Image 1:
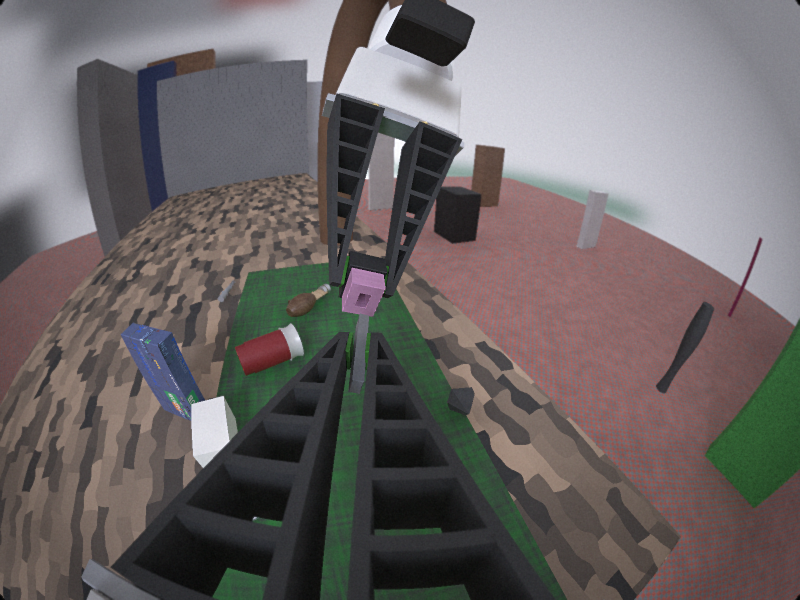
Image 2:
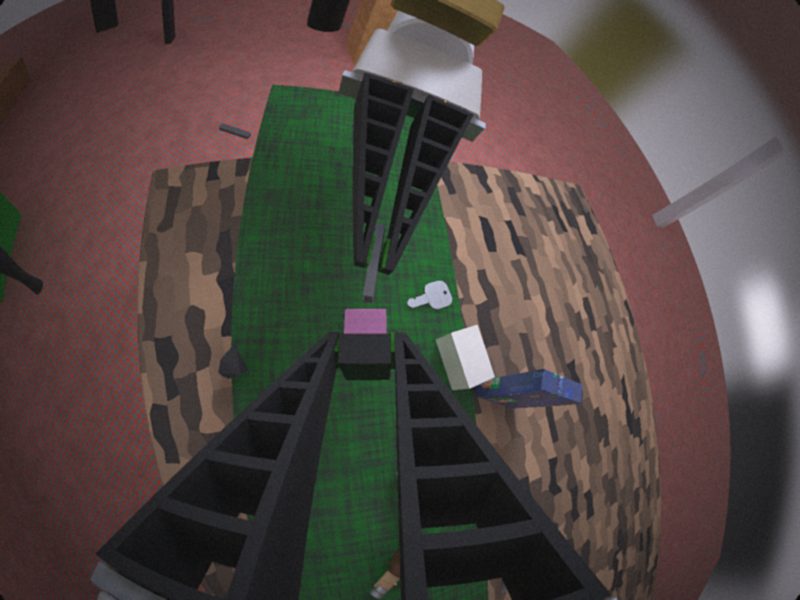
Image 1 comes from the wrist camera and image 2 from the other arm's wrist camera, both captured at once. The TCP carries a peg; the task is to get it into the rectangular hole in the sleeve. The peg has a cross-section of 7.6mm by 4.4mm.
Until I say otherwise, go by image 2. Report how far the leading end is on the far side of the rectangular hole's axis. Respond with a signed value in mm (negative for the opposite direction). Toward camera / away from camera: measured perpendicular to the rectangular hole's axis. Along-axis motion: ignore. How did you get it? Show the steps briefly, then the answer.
Image 2: leading end at (367, 299), rectangular hole at (366, 319)
Image 1: leading end at (362, 320), rectangular hole at (363, 300)
Let g be the gap along the axis, d the offset away from image 2's camera, and s the offset to the right in image 2
s ≈ 0.2 mm
In image 2 it looks 9.1 mm out along the axis: 0.89 g - 0.45 d = 9.1
In image 1 it looks 9.0 mm out along the axis: 0.68 g + 0.7 d - 0.19 s = 9.0
Solving: g = 11.2 mm, d = 2.0 mm
=> 2.0

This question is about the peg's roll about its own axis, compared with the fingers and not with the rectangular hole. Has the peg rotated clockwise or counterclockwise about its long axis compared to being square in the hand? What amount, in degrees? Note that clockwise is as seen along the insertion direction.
15° clockwise

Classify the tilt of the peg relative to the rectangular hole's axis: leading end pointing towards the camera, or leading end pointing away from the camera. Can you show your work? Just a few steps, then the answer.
Leading end at (367, 299)
30 mm back along its center line: (377, 244)
If it were straight, that would be at (369, 248)
The difference has a component of 5.1 px towards the camera
At about 1.27 px/mm, that's 5.1 / 1.27 = 4.0 mm
Its back end leans asin(4.0 / 30) = 8° that way, so its leading end points away from the camera
=> Away

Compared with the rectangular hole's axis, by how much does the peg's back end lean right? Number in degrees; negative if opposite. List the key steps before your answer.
Leading end at (367, 299)
30 mm back along its center line: (377, 244)
If it were straight, that would be at (369, 248)
The difference has a component of 8.2 px right
At about 1.99 px/mm, that's 8.2 / 1.99 = 4.1 mm
Its back end leans asin(4.1 / 30) = 8° that way, so its leading end points left
=> 8
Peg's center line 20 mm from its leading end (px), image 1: (359, 349)
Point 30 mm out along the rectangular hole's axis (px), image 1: (366, 349)
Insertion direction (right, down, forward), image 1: [-0.12, -0.68, 0.72]
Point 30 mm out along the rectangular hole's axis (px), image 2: (368, 263)
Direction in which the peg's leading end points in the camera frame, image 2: [-0.12, 0.91, -0.39]
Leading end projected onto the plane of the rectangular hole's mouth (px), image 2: (367, 321)
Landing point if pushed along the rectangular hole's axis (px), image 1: (361, 303)

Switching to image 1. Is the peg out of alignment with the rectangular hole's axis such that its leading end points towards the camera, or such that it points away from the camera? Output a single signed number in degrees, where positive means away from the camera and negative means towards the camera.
9

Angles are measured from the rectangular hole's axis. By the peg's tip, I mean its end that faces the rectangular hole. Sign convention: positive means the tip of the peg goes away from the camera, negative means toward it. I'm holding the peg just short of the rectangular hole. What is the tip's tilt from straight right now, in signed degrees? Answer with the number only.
9
